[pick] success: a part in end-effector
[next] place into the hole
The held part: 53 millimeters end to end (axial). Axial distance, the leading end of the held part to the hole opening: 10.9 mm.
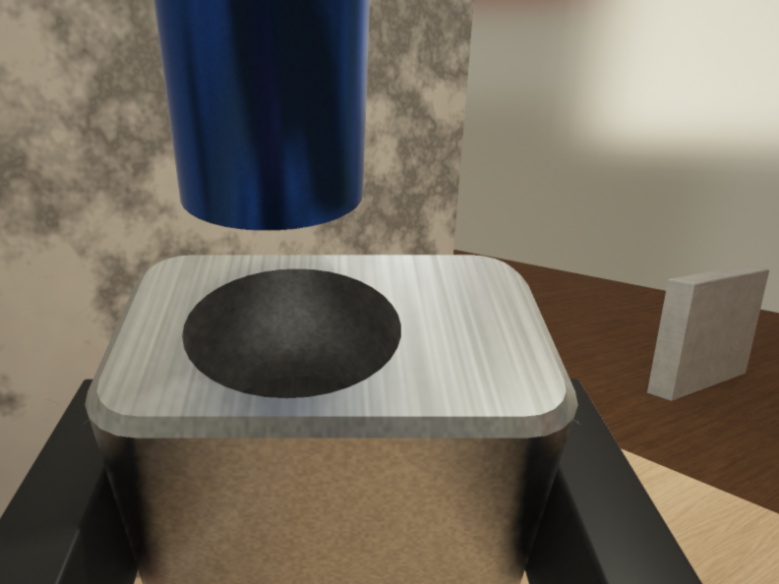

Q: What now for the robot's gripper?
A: Tilt the part's rear end 3° toward the camera, pivoting on its tip. Move the part 1.7 mm right and 15.5 mm toward the camera. Then push it straight in.
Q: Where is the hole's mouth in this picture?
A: [292, 325]
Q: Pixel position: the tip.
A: [272, 192]
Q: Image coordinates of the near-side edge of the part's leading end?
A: [273, 230]
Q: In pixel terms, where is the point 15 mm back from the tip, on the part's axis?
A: [266, 74]
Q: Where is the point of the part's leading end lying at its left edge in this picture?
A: [180, 195]
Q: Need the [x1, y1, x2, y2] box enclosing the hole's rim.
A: [182, 269, 401, 397]
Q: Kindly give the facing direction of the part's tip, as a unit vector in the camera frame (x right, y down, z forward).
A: [-0.01, 0.82, 0.57]
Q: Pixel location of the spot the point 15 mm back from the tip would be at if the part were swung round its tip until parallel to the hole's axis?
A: [265, 75]
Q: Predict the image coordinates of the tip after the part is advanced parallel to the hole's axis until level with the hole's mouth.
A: [276, 263]
